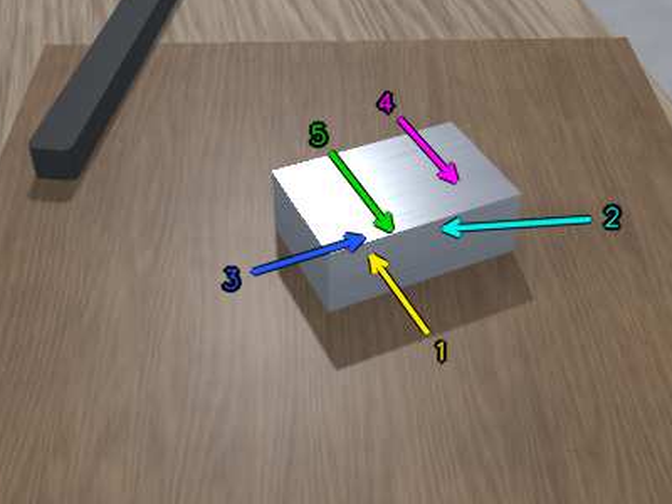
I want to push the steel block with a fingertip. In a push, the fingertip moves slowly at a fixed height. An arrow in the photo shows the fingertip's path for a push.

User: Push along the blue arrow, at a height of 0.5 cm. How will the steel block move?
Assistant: It slides along with almost no turn.
